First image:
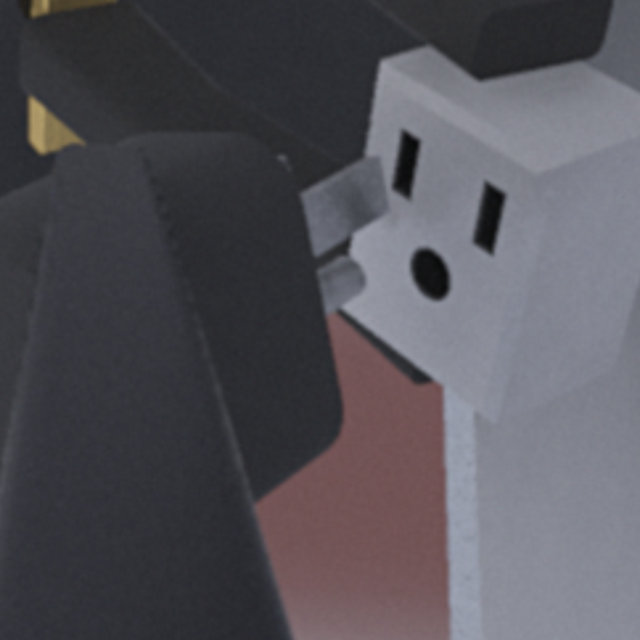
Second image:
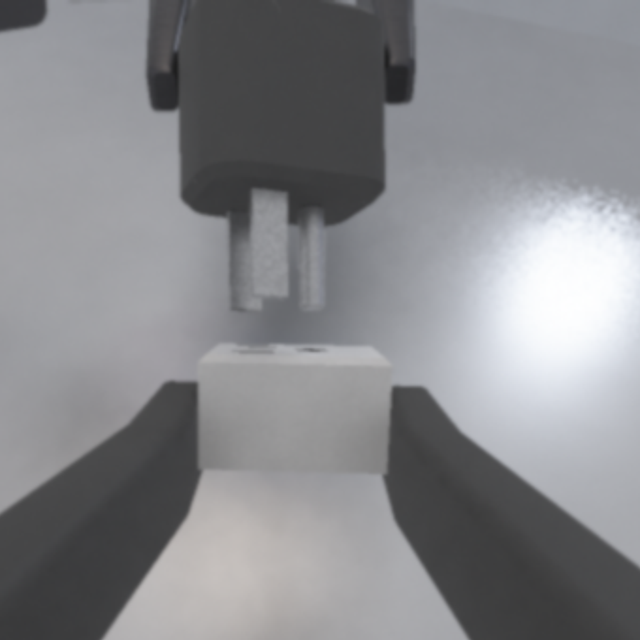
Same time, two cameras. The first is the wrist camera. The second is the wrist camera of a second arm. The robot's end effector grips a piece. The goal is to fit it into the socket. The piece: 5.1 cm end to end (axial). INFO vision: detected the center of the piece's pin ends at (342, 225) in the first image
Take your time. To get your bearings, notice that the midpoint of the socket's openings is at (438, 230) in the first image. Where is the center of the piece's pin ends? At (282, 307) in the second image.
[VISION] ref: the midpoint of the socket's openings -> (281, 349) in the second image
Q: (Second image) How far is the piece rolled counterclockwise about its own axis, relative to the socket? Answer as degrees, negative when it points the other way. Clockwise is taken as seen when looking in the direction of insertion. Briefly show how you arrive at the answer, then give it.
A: Across its tip, its midline runs from (240, 304) to (323, 309)
Matched to the socket, that would run from (238, 308) to (327, 306)
So it's rolled about 23° counterclockwise
Final answer: 23

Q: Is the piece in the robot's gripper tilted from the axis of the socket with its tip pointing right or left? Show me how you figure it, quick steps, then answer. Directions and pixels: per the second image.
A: Tip at (282, 307)
50 mm back along its center line: (279, 34)
If it were straight, that would be at (289, 4)
The difference has a component of 9.0 px left
At about 5.69 px/mm, that's 9.0 / 5.69 = 1.6 mm
Its back end leans asin(1.6 / 50) = 2° that way, so its tip points right
Final answer: Right

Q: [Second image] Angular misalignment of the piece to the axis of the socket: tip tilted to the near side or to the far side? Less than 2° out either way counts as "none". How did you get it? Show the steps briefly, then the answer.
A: If it were straight, the piece would be seen about 88° from end-on
It's seen about 101° from end-on
Its back end leans 101 - 88 = 13° to the far side, so its tip points to the near side
Final answer: Near side

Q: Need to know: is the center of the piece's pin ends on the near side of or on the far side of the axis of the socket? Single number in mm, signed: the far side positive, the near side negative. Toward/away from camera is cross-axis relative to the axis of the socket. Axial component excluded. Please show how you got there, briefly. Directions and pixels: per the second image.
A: The second image: tip at (282, 307), socket at (281, 349)
The first image: tip at (342, 225), socket at (438, 230)
Let g be the gap along the axis, d the offset away from the second image's camera, and s the offset to the right in the second image
s ≈ 0.2 mm
In the second image it looks 7.7 mm out along the axis: 1.0 g + 0.09 d = 7.7
In the first image it looks -4.4 mm across the axis (down is positive): 0.68 d + 0.73 s = -4.4
Solving: g = 8.3 mm, d = -6.7 mm
Final answer: -6.7
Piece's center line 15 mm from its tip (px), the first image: (258, 275)
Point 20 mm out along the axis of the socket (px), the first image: (299, 284)
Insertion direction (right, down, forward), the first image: [0.83, -0.29, 0.47]
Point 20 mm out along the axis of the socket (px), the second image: (283, 242)
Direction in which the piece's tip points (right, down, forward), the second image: [0.01, 1.00, 0.00]
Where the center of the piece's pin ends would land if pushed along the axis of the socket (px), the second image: (282, 352)
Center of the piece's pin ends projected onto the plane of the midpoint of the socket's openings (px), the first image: (397, 205)
